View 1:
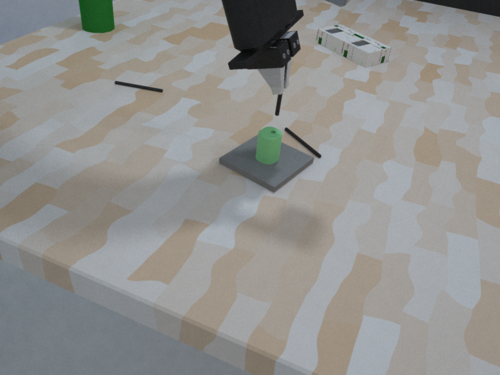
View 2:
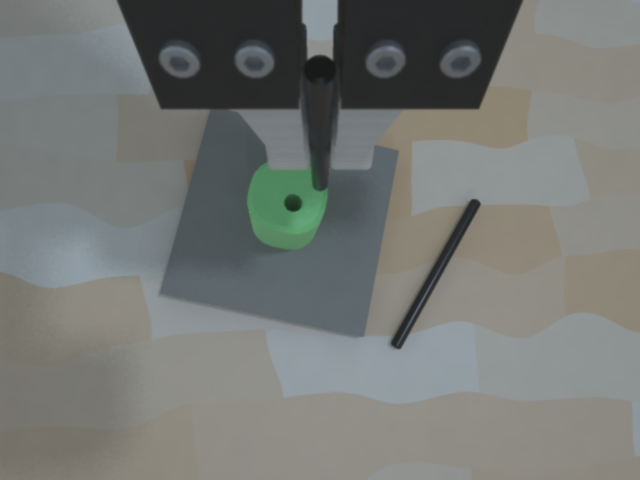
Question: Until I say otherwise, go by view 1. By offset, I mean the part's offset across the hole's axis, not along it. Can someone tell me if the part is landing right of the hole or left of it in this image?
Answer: It's landing right of it.

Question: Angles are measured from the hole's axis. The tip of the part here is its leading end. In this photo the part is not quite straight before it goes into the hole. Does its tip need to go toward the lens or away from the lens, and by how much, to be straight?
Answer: Toward the lens, 6.3°

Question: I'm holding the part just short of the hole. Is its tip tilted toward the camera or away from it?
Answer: Away from the camera.

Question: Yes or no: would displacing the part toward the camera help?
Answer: Yes

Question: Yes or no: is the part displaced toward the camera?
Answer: No

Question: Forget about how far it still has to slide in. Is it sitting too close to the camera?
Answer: No
